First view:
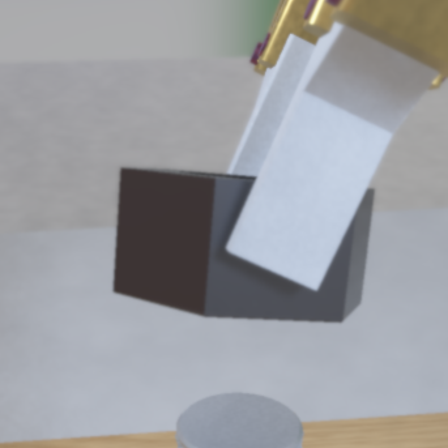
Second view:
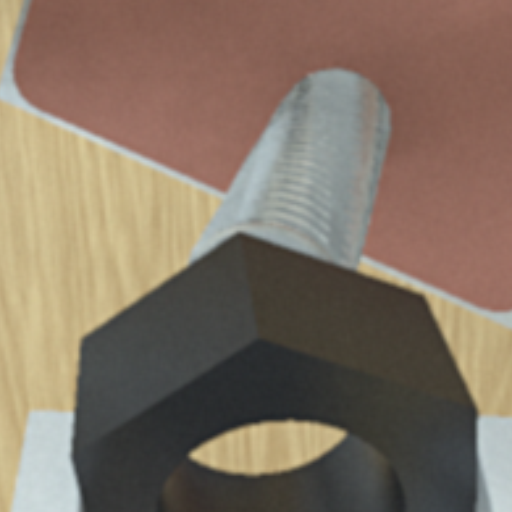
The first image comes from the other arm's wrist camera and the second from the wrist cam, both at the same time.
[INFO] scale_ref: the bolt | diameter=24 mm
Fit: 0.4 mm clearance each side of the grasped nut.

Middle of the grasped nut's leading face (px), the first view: [241, 299]
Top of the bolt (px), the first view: [239, 423]
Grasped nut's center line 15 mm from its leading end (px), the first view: [249, 210]
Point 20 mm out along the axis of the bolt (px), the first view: [242, 325]
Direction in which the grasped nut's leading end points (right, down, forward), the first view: [-0.09, 0.97, 0.24]
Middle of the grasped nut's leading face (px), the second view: [258, 393]
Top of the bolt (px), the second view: [261, 303]
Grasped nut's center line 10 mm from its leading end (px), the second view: [268, 450]
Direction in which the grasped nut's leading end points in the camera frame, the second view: [0.02, -0.51, 0.86]
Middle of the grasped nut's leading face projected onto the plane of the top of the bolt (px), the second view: [288, 307]
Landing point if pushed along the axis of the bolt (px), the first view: [237, 412]
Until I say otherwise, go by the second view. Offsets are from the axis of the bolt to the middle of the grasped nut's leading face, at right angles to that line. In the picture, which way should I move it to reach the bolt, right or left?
left
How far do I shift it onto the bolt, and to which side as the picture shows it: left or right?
4 mm to the left
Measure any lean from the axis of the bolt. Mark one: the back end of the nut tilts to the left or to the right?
right
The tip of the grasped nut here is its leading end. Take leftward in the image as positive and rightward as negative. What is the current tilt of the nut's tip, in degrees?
17.2°
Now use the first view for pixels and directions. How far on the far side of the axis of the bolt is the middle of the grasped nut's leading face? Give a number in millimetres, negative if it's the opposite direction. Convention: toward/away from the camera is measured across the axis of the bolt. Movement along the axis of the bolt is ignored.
4
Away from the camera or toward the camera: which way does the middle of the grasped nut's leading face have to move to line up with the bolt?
Toward
